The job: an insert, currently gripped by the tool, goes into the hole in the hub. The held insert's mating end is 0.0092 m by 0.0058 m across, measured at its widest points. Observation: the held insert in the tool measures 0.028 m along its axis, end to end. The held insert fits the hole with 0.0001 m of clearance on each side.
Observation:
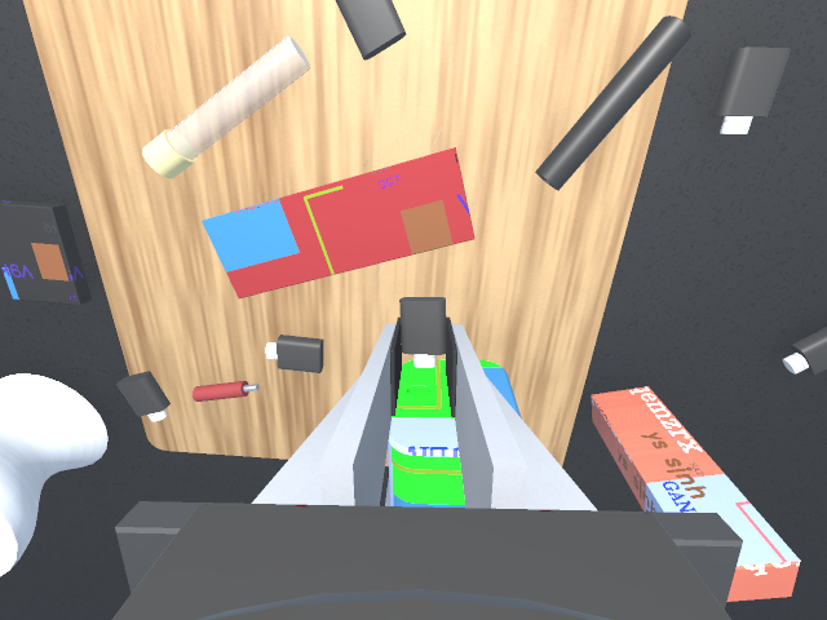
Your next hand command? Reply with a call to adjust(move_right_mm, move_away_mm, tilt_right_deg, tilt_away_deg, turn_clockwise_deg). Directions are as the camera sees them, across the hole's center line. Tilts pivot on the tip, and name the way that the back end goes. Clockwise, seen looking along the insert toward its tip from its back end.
adjust(-2.5, -6.0, 2, -11, -9)
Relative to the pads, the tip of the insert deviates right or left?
right
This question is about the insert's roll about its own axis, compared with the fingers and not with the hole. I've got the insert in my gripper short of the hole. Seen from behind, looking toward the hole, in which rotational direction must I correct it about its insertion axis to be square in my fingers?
Counter-clockwise
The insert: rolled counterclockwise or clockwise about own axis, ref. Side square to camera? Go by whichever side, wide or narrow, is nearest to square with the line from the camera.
clockwise
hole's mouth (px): [418, 390]
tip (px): [424, 365]
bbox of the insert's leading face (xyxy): [414, 363, 435, 368]
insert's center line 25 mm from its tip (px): [422, 305]
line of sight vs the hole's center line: 55°
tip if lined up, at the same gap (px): [418, 373]
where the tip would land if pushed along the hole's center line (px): [424, 381]
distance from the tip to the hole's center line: 6 mm
